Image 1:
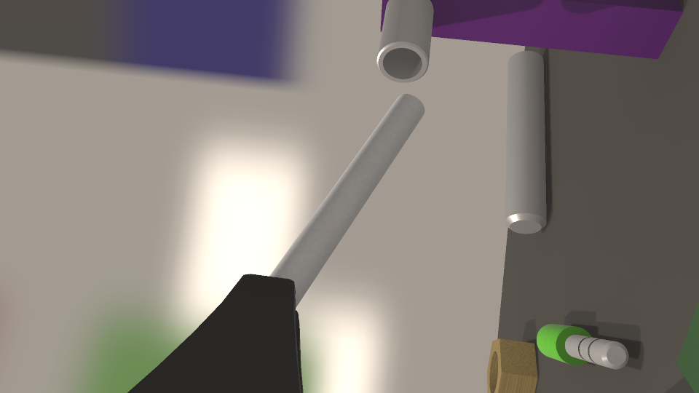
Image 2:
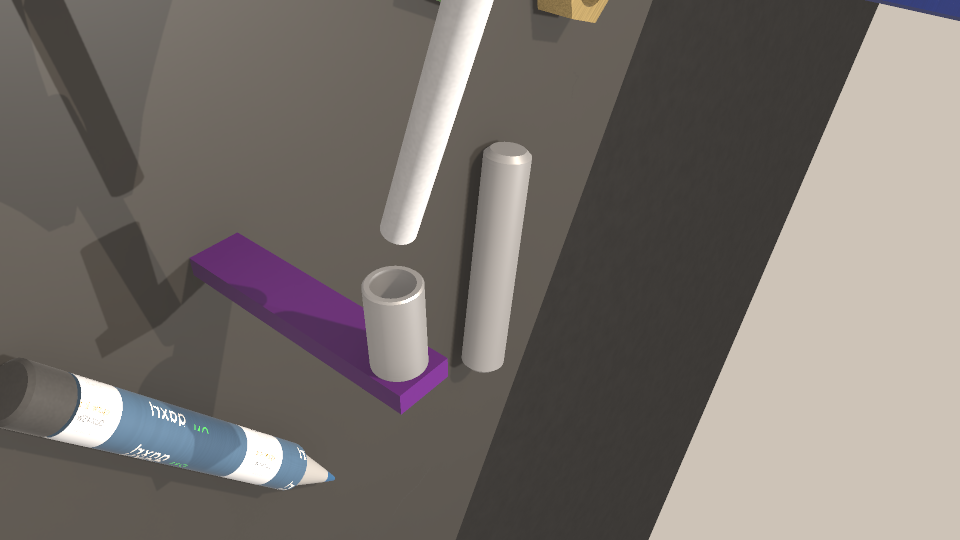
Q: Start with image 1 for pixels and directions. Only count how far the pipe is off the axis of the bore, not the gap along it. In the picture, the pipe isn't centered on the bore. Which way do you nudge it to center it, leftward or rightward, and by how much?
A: Leftward, 3.0 mm
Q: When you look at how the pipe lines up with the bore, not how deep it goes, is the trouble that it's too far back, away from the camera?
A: Yes
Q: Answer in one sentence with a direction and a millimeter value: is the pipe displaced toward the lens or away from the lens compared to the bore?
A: It is displaced 5.2 mm away from the lens.
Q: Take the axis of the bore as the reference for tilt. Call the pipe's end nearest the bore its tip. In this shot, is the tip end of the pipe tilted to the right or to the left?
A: It's tilted to the right.
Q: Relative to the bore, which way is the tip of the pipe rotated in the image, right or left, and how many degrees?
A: Right, 20 degrees
